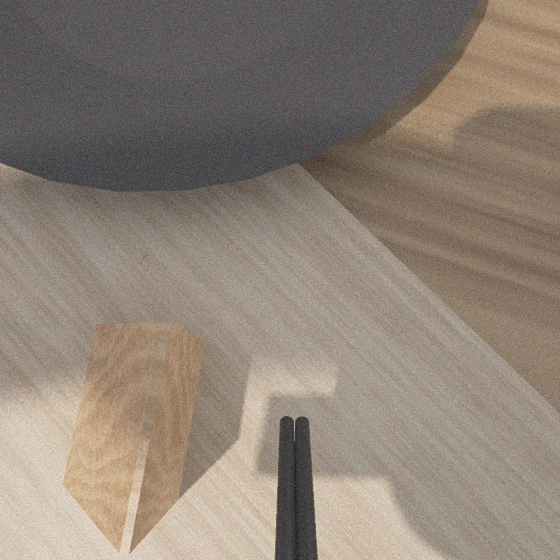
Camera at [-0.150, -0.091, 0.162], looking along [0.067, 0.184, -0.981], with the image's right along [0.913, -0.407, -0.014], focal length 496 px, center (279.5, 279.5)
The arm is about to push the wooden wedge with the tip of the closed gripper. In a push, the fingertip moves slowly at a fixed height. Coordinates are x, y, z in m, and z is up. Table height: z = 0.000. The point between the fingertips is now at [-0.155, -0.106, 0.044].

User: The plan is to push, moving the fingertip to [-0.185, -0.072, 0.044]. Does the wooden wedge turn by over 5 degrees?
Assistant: Yes

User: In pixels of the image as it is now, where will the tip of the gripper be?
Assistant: [119, 367]

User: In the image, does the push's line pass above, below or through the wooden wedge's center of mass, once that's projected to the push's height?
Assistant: Above it
